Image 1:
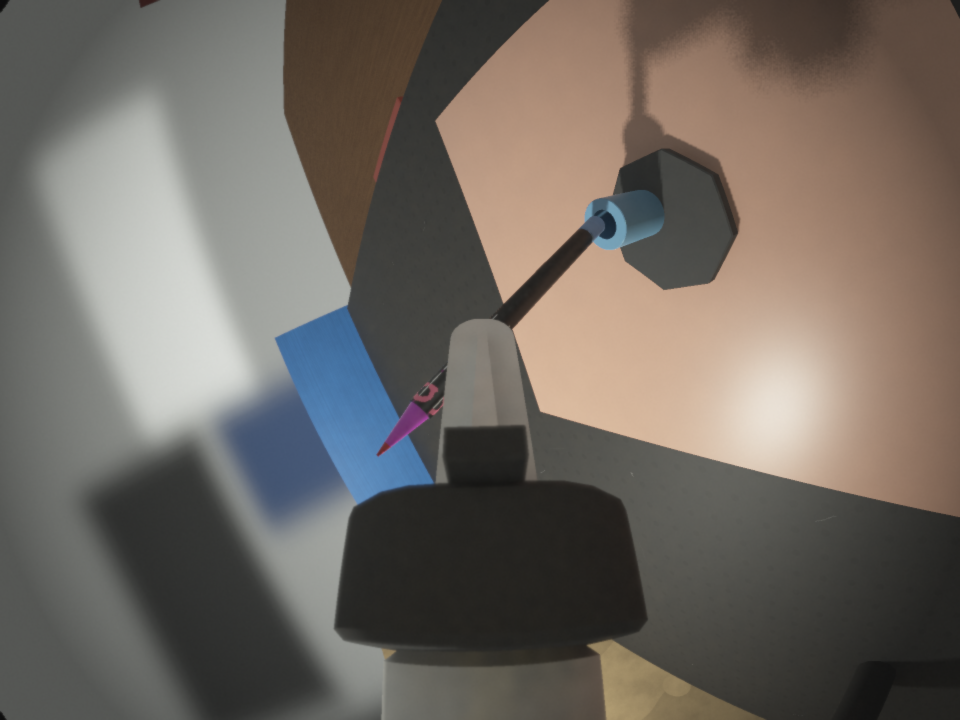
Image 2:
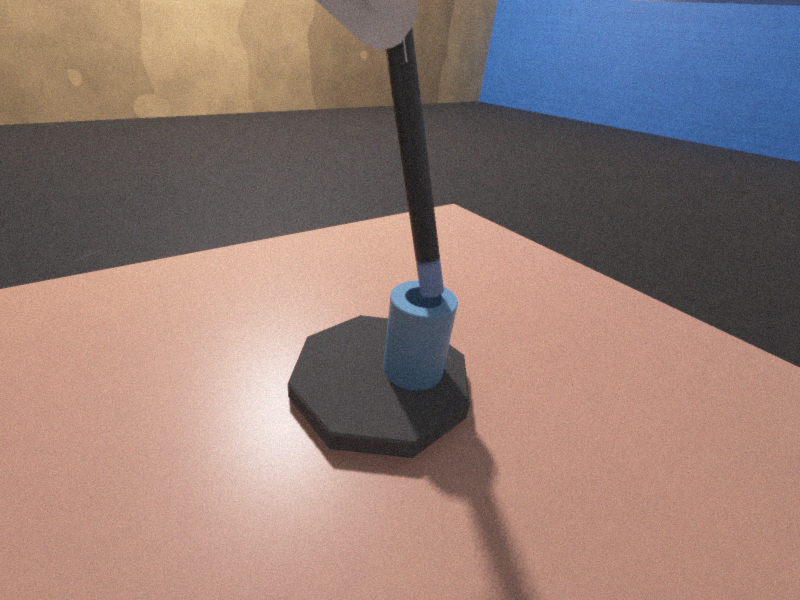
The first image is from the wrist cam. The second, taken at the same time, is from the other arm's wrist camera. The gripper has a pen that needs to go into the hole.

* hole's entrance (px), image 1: (604, 224)
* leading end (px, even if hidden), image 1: (597, 223)
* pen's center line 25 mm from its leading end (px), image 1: (574, 247)
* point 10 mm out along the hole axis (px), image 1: (591, 228)
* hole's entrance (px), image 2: (424, 297)
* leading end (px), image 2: (432, 294)
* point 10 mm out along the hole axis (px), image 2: (427, 275)
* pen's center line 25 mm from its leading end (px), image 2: (424, 233)
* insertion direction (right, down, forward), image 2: [-0.10, 0.83, 0.55]
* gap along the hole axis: 1.4 mm
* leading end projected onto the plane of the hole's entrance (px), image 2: (432, 297)
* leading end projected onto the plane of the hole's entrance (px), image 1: (599, 222)
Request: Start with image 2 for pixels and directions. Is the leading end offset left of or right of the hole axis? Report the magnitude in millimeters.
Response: 3.1 mm right
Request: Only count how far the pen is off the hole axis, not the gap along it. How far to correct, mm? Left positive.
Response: 3.1 mm
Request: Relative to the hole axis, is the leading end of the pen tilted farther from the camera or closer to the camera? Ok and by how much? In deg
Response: 10 degrees closer
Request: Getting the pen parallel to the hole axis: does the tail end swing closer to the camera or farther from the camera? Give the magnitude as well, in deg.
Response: 10 degrees closer
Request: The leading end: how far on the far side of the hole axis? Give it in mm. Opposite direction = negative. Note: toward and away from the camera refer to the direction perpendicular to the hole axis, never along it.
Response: 0.9
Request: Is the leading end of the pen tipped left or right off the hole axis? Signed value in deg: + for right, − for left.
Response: 16
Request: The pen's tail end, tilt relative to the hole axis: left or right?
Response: left
